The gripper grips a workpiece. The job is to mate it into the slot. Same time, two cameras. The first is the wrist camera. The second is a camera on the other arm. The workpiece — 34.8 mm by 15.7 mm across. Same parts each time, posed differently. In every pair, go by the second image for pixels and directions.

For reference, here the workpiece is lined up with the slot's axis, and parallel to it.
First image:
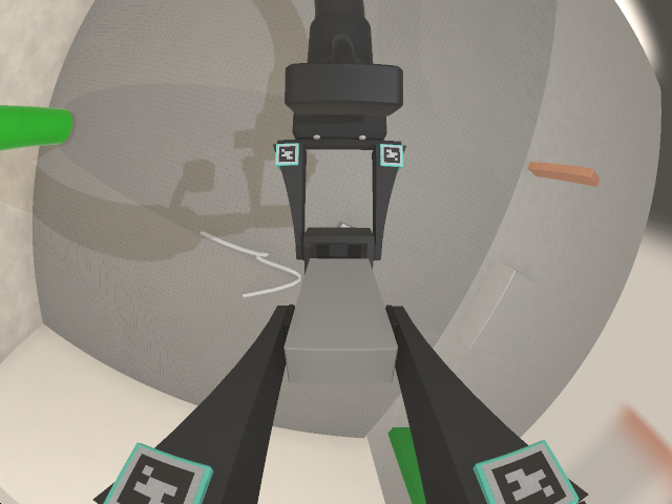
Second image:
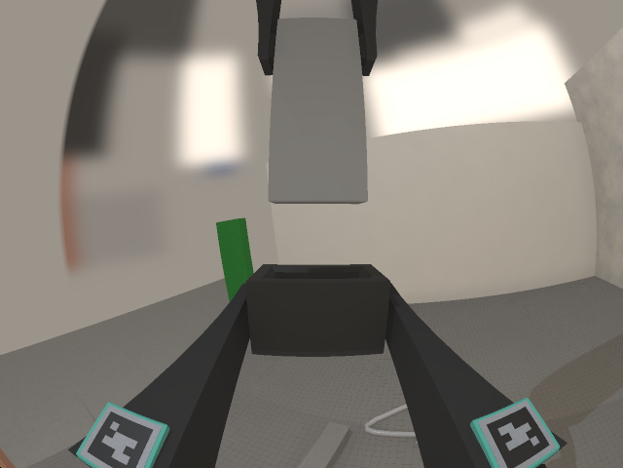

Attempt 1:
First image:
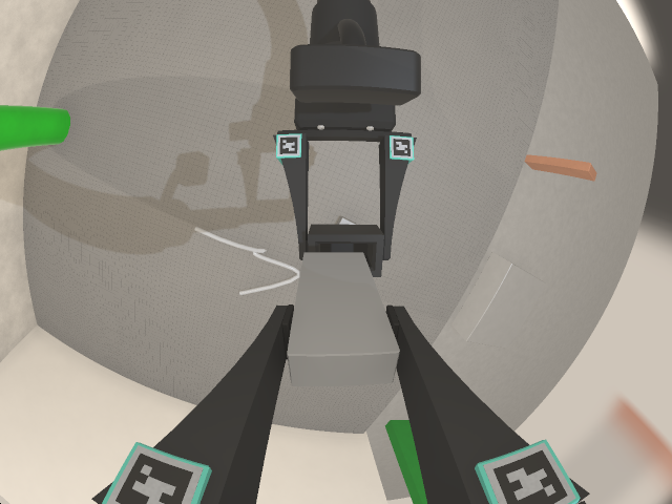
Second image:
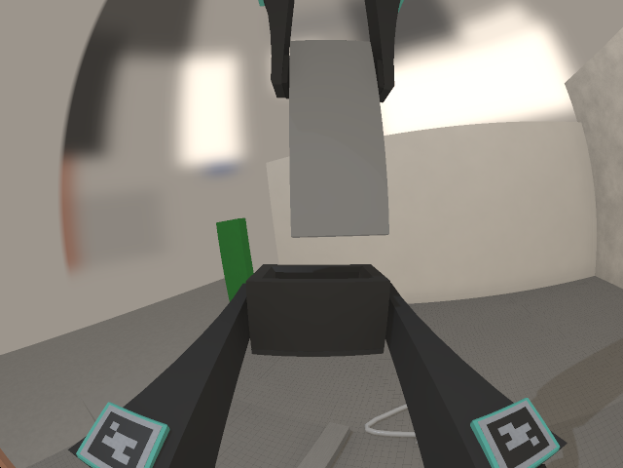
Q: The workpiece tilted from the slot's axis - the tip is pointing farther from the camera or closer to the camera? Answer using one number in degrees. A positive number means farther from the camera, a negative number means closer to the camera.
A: -2

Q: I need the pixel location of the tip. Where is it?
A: [339, 235]

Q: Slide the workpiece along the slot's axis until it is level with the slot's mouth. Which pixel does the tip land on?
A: [338, 272]

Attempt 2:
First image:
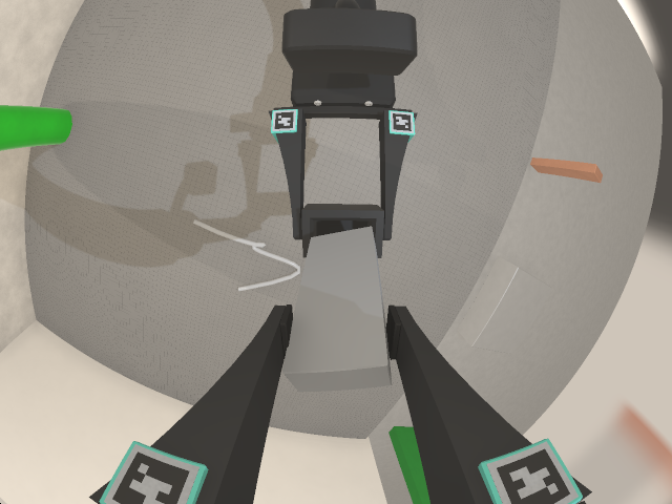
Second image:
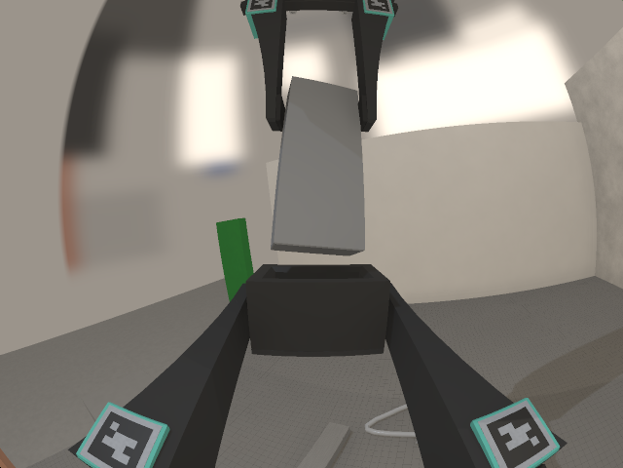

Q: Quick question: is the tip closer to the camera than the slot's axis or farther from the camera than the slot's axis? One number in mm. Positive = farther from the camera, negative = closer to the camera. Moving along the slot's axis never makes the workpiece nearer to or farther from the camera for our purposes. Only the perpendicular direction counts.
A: 3

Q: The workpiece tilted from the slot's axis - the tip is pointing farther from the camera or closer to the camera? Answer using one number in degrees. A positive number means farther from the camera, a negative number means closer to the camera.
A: -17

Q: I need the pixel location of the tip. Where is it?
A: [316, 250]

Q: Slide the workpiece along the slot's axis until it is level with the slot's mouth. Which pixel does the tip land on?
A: [316, 270]
